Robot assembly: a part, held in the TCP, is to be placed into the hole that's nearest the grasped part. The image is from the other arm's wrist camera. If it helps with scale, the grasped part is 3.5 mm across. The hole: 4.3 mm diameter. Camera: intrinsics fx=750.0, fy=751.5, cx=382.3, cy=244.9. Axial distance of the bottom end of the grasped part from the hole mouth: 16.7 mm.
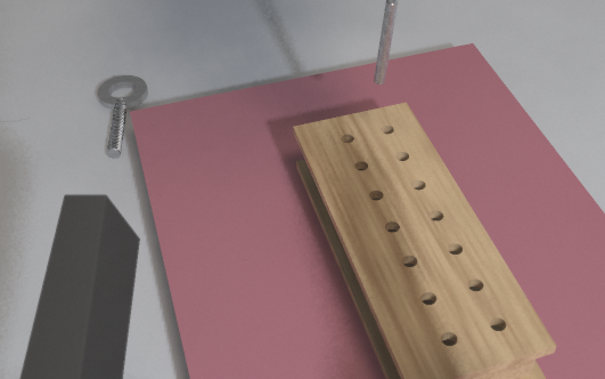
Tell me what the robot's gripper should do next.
Swing the part's back end 7° to the left and 3° nearer to the camera, pivoting on its lower end. Move the part 3.0 mm to the right and 2.7 mm nearer to the camera. Then push it straight in.
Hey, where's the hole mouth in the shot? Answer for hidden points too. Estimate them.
[387, 129]
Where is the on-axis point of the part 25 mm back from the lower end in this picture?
[390, 8]
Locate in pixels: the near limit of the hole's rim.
[387, 133]
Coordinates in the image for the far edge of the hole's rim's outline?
[387, 125]
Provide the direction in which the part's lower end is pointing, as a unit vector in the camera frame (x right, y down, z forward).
[-0.14, 0.70, 0.71]
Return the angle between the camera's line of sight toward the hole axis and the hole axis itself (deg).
50°
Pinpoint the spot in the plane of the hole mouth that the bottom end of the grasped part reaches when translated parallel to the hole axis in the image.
[378, 124]
